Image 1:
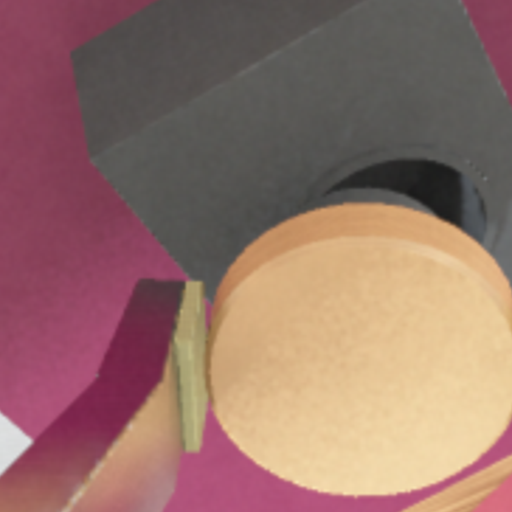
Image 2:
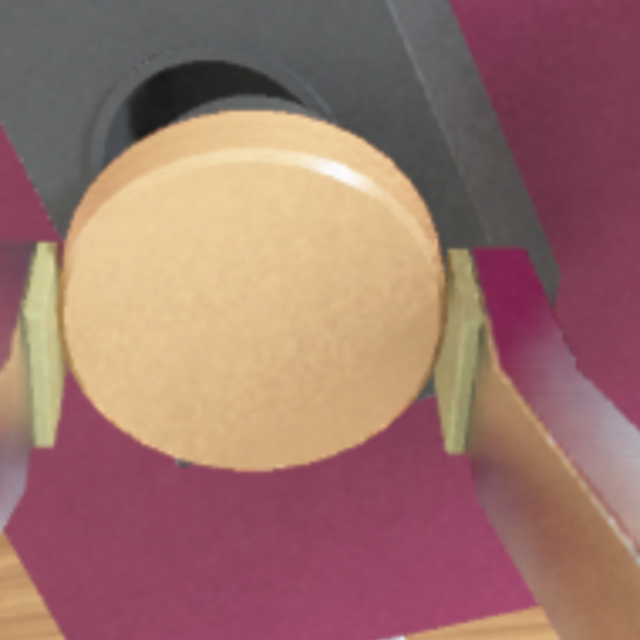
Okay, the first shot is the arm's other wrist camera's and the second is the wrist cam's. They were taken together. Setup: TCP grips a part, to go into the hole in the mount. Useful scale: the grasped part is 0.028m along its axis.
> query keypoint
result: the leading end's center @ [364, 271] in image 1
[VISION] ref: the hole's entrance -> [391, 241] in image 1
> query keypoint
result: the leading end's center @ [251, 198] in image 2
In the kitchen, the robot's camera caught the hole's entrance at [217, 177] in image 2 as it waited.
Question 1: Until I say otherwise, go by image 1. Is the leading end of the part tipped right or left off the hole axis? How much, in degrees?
Right, 11°

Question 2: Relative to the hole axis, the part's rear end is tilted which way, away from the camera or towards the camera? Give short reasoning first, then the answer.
Leading end at [364, 271]
20 mm back along its center line: [364, 347]
If it were straight, that would be at [400, 360]
The difference has a component of 22.0 px towards the camera
At about 4.94 px/mm, that's 22.0 / 4.94 = 4.5 mm
Its rear end leans asin(4.5 / 20) = 13° that way, so its leading end points away from the camera
So: Towards

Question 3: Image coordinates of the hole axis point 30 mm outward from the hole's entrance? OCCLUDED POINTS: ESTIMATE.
[450, 373]

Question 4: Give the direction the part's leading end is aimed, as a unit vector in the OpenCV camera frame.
[0.00, -0.57, 0.82]

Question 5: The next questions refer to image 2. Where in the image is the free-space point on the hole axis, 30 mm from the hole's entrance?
[145, 270]

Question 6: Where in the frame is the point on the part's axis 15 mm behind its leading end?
[251, 264]

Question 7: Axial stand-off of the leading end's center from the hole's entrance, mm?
5.8 mm

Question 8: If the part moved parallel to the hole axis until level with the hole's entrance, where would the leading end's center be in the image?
[262, 182]

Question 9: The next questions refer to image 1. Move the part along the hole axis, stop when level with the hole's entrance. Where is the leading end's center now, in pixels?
[354, 247]

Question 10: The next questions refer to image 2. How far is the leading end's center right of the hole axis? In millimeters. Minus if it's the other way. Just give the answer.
6.0
